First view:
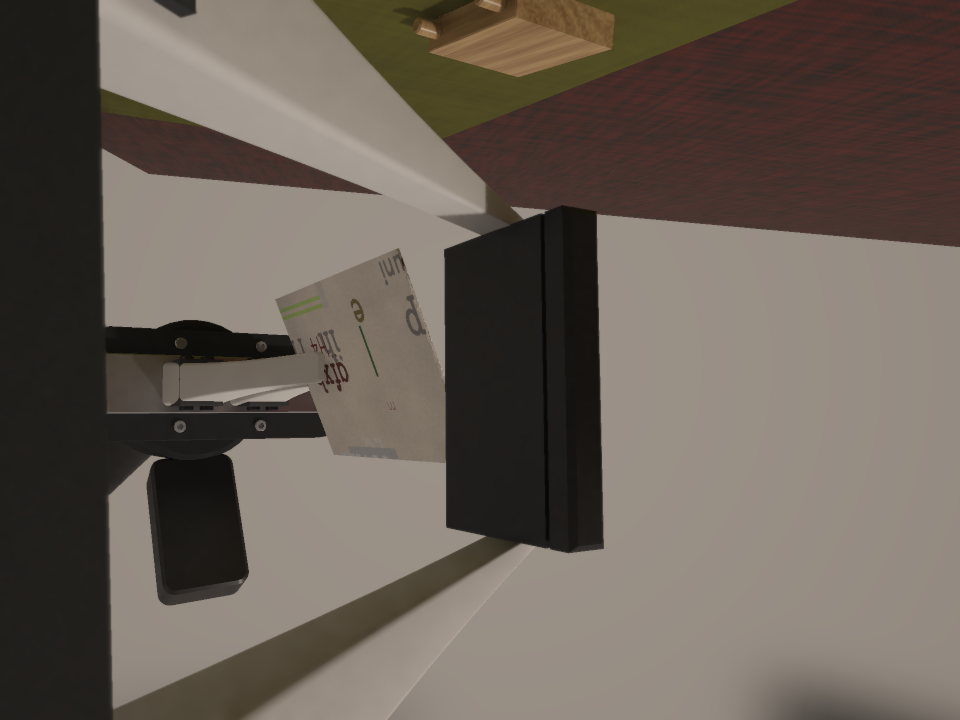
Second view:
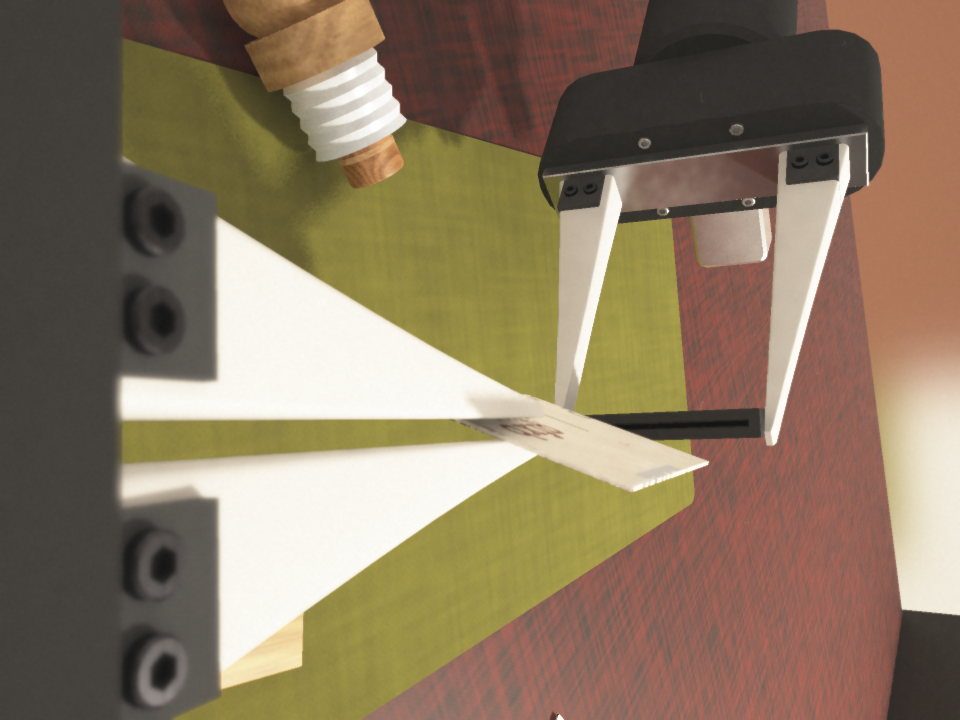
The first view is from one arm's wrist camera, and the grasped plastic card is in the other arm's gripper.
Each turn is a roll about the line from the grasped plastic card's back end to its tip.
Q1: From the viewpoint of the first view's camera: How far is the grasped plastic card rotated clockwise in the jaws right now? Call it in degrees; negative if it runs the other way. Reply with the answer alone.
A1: -22
